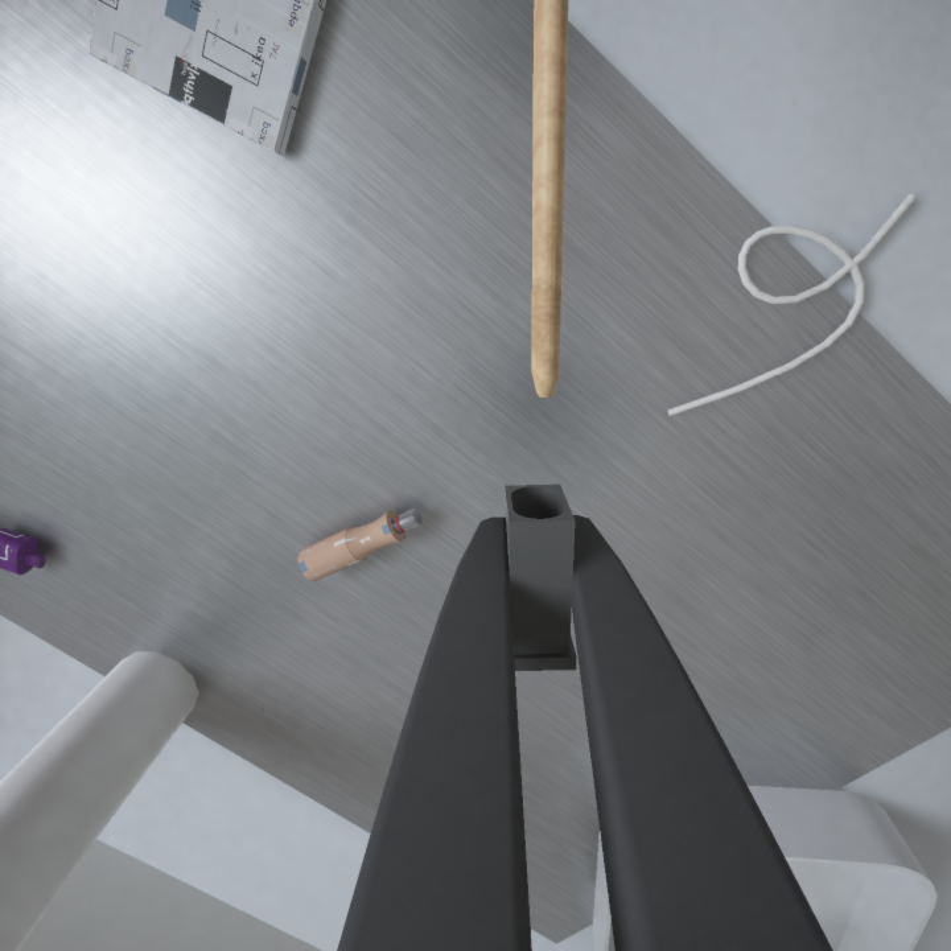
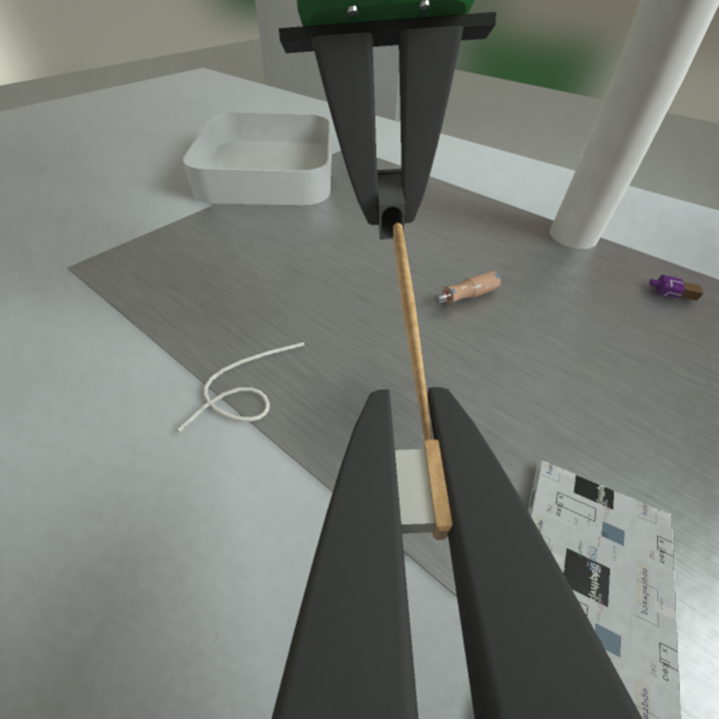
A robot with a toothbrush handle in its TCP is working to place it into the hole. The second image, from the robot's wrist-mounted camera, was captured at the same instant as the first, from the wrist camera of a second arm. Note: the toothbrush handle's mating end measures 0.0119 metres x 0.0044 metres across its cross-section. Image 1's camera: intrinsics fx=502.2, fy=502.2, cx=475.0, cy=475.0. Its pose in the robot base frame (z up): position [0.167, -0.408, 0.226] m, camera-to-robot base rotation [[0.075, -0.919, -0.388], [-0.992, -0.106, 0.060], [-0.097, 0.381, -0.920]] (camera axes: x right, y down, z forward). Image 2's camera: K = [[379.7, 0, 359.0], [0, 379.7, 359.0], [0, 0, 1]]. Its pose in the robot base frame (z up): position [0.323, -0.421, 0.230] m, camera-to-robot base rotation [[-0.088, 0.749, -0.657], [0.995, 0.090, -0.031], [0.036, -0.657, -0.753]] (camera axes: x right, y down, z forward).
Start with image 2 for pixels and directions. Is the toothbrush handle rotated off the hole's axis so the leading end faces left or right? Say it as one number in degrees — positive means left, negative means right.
0

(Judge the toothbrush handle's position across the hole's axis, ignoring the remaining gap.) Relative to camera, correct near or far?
Far

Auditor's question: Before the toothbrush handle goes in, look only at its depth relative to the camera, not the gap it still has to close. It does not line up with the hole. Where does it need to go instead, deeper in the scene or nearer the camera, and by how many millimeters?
Deeper in the scene, 13.2 mm

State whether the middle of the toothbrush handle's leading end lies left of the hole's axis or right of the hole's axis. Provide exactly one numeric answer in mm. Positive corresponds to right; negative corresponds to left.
2.2

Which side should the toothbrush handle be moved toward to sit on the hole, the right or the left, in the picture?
left
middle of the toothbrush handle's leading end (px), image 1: [544, 394]
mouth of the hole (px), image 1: [536, 501]
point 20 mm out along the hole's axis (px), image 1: [537, 420]
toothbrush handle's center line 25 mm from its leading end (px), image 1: [546, 255]
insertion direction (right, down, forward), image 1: [0.03, 0.94, 0.35]
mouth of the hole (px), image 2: [391, 222]
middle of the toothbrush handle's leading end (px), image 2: [396, 229]
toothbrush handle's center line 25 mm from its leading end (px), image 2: [401, 259]
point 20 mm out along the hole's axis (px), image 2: [394, 242]
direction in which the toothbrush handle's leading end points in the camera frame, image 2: [-0.02, -0.78, 0.63]
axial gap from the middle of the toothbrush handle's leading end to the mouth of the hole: 28.8 mm
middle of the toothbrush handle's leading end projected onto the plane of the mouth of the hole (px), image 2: [392, 200]
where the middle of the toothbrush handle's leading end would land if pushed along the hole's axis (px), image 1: [542, 525]

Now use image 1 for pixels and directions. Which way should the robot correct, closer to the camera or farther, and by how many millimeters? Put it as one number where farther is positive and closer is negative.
+13.3 mm

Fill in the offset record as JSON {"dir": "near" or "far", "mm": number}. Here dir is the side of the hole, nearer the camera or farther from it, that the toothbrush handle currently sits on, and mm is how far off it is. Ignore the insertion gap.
{"dir": "near", "mm": 13.3}

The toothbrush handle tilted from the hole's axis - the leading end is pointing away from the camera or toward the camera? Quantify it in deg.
0°
